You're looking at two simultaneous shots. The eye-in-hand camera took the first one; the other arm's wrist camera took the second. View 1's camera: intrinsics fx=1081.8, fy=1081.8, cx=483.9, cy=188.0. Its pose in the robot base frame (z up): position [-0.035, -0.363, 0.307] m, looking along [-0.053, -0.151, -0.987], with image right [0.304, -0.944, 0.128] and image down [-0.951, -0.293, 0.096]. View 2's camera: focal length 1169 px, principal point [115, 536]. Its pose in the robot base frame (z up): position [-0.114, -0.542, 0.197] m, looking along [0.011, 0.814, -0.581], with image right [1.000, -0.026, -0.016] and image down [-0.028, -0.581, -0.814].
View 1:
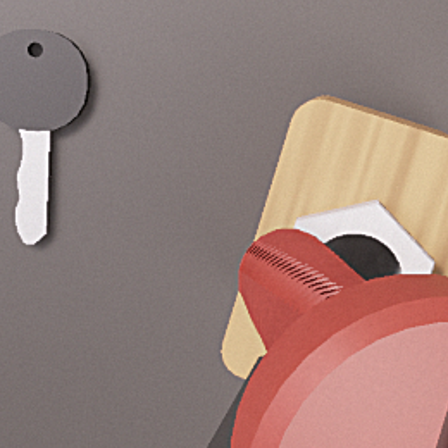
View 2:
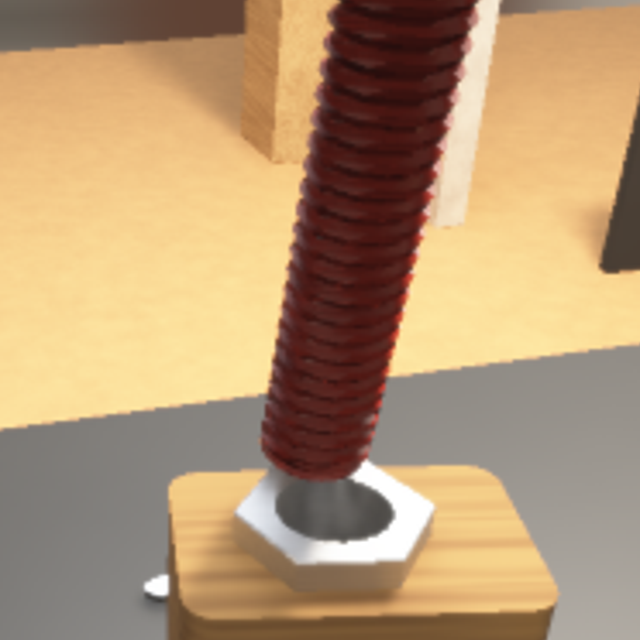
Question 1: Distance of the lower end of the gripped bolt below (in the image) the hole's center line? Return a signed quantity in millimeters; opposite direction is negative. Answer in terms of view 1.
-2.5
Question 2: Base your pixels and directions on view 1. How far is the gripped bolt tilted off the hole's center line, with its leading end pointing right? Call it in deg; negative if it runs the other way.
-10
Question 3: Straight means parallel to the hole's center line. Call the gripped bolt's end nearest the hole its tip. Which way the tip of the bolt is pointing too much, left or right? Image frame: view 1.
It points too much to the left.
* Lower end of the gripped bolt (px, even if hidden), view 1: [286, 275]
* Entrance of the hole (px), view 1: [353, 282]
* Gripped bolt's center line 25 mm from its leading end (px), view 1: [303, 299]
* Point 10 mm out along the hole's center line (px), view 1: [354, 291]
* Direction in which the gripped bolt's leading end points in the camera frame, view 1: [-0.30, -0.10, 0.95]
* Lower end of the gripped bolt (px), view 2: [313, 447]
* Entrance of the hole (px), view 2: [334, 508]
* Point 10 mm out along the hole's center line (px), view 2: [340, 459]
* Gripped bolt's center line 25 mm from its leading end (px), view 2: [337, 332]
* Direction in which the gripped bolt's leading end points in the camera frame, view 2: [-0.04, 0.71, 0.71]
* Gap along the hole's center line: 4.0 mm
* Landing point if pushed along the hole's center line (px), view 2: [311, 466]
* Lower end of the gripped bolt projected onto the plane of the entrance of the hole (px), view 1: [287, 271]
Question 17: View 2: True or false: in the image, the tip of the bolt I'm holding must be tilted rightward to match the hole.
True
